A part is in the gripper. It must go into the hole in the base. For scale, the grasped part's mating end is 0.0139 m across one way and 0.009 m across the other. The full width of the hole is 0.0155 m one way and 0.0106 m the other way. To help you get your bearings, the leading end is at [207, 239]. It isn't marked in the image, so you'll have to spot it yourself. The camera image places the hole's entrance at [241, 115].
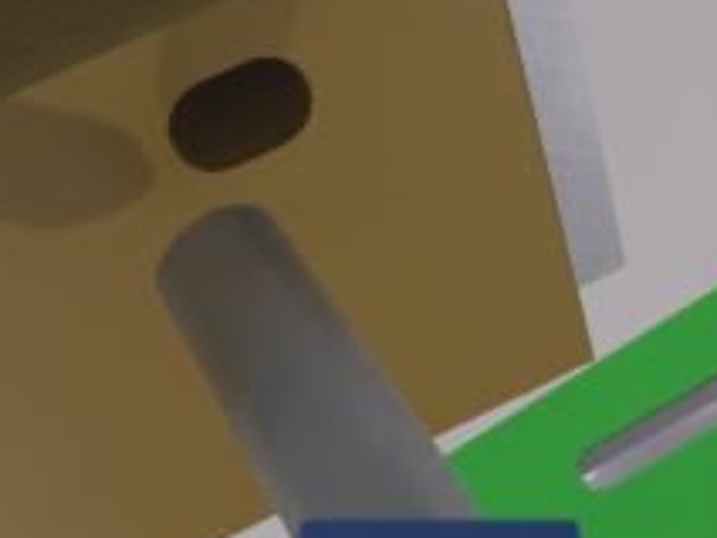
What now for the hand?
Swing the part's back end 3° to the left, pivoting on its leading end. Twist it 11° clockwise, as seen from its back end. Shift the part 9.0 mm to the right and 6.2 mm toward the viewer. Then slide it straight in.
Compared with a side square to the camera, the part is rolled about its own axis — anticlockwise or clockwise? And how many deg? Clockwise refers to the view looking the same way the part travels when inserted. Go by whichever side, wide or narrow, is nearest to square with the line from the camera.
anticlockwise, 6°
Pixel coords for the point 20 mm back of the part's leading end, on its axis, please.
[273, 347]
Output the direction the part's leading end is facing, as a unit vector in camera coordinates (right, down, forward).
[-0.42, -0.58, 0.70]
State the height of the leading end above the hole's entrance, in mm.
7.7 mm
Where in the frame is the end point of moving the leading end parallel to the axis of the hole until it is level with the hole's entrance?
[188, 201]
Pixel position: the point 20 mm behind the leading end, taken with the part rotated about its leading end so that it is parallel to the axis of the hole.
[262, 353]
